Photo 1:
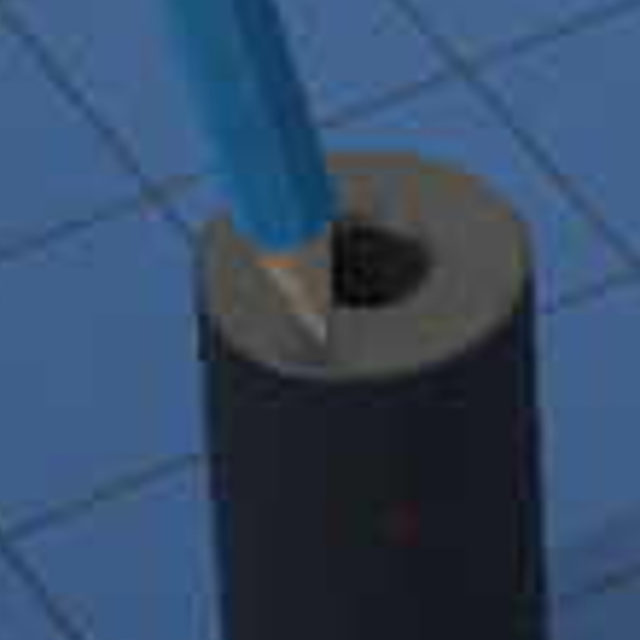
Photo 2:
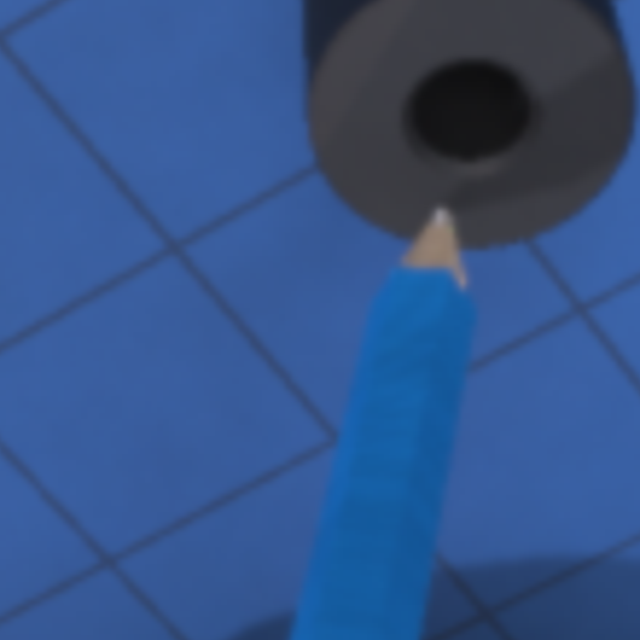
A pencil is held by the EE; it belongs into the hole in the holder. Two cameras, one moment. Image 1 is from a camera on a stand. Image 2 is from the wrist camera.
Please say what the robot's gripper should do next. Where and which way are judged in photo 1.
Swing the pencil's tail end 11 deg right, pivoting on its leading end. Move the pencil 2.8 mm right and 7.6 mm to the far side. Then guide it straight in.
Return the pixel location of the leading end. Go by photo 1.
(325,337)
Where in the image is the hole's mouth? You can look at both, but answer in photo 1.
(362,259)
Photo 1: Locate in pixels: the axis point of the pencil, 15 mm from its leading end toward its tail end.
(271,170)
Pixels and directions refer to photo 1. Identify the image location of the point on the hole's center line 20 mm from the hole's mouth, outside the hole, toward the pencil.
(348,33)
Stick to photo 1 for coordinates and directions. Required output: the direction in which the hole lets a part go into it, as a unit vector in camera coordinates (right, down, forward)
[0.04, 0.79, 0.61]
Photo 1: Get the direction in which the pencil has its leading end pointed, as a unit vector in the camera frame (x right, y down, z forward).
[0.23, 0.78, 0.59]
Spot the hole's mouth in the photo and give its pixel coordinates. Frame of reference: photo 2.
(472,117)
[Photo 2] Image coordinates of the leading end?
(443,213)
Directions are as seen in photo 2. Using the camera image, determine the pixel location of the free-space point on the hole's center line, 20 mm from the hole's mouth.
(498,287)
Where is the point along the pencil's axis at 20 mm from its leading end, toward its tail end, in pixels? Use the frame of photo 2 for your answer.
(407,388)
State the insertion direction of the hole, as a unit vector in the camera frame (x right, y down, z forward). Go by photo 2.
[0.00, -0.49, 0.87]
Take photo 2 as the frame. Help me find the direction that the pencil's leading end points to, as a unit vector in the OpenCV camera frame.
[0.19, -0.49, 0.85]
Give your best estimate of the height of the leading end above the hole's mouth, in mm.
0.2
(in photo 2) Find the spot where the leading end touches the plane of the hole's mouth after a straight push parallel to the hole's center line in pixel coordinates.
(443,212)
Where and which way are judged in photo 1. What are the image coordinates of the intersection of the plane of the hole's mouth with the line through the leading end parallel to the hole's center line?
(325,339)
